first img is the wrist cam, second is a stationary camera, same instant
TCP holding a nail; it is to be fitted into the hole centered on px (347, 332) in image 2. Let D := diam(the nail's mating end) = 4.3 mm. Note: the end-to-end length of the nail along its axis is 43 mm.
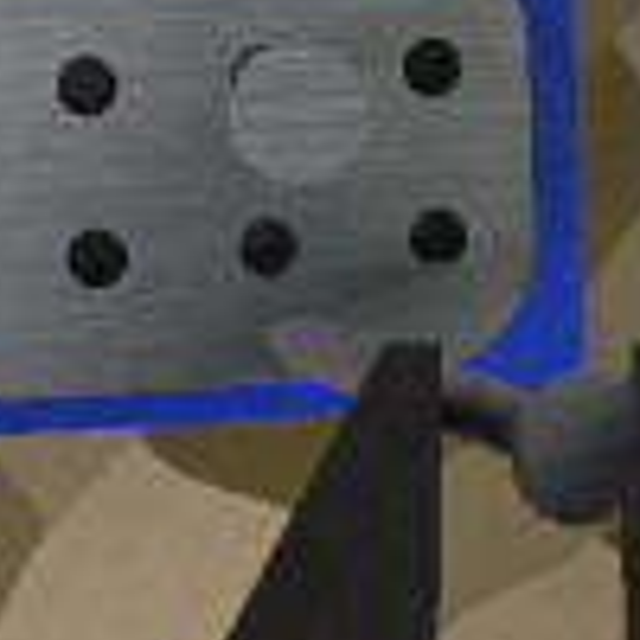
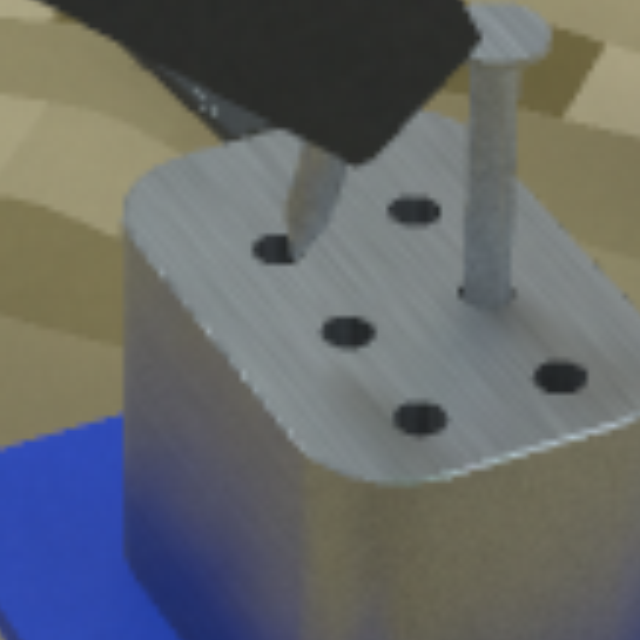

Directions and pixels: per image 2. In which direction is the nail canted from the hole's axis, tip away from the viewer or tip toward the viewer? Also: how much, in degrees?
19° away

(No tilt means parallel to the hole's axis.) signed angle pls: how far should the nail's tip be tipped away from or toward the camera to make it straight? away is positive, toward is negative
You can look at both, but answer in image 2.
-19°

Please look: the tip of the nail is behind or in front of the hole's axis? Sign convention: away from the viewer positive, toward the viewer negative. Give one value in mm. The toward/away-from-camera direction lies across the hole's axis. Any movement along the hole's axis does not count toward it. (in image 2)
-1.1

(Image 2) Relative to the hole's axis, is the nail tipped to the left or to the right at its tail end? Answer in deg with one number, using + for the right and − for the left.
10

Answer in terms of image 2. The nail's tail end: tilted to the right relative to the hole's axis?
yes
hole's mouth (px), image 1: (269, 248)
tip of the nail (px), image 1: (267, 330)
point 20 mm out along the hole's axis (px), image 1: (295, 296)
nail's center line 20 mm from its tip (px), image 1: (398, 379)
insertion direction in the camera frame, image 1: [-0.16, -0.11, 0.98]
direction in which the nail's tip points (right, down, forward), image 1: [-0.50, -0.08, 0.86]
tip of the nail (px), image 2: (295, 255)
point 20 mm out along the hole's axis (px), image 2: (351, 146)
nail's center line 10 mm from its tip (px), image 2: (315, 189)
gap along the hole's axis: 9.1 mm
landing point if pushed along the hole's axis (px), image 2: (294, 338)
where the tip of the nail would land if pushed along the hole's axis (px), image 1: (257, 307)
